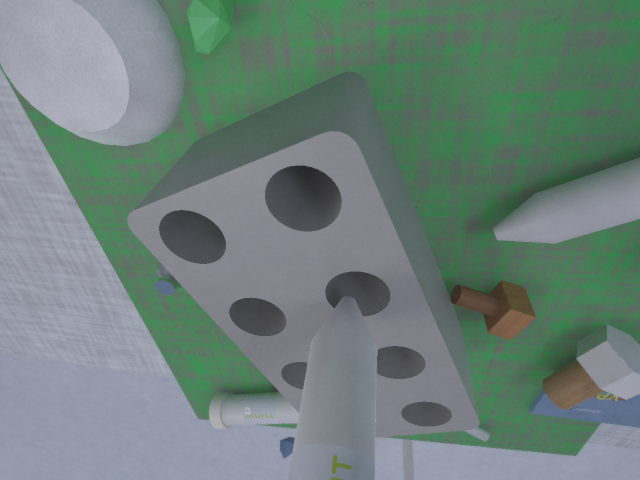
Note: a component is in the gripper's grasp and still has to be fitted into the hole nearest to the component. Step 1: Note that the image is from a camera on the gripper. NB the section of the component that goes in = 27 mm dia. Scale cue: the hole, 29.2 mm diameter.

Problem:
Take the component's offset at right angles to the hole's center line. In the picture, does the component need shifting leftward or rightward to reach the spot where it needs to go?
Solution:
It needs shifting rightward.

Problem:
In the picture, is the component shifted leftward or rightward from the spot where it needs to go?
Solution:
It's shifted leftward.

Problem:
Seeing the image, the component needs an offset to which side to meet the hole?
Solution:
The right

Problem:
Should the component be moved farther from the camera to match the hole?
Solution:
No

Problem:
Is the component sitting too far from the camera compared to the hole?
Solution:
Yes

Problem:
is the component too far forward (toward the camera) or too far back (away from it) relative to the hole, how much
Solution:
too far back, 4.1 mm

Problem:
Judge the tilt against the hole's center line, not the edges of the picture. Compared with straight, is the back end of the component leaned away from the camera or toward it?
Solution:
Away from the camera

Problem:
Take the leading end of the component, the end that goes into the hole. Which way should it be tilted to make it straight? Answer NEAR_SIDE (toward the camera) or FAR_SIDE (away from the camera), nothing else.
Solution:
FAR_SIDE

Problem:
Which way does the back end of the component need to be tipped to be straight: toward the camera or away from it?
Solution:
The back end needs to be tipped toward the camera.
